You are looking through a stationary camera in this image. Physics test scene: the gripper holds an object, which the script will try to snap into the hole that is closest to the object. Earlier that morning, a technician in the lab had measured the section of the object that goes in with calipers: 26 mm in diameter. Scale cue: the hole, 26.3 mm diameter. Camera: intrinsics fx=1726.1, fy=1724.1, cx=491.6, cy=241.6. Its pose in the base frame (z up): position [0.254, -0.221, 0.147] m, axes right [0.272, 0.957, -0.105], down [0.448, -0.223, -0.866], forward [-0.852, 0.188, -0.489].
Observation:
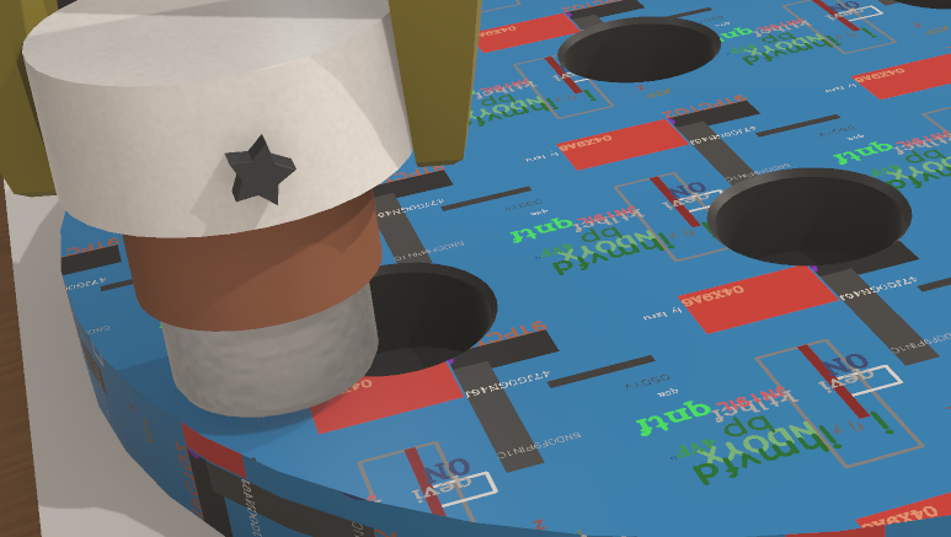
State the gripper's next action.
Swing the object's top 3° towards the camera, pivoting on its tip. Move the object 15.6 mm right and 10.4 mm away from the camera. Then slide it straight in.
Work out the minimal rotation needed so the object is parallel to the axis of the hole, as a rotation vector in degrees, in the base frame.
[1, 3, 0]
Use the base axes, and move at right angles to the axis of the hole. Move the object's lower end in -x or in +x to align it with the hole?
-x
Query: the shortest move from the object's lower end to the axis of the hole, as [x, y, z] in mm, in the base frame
[-8.7, 16.6, 0.0]
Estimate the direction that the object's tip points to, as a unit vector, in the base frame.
[0.05, -0.01, -1.00]
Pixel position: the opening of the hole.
[392, 316]
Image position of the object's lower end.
[277, 364]
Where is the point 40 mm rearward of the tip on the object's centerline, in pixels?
[221, 68]
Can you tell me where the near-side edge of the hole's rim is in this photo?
[404, 369]
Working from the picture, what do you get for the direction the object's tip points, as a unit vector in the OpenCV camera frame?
[0.11, 0.89, 0.44]
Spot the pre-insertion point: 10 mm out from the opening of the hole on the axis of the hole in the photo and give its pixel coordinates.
[381, 251]
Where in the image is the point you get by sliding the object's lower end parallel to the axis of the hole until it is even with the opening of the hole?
[280, 380]
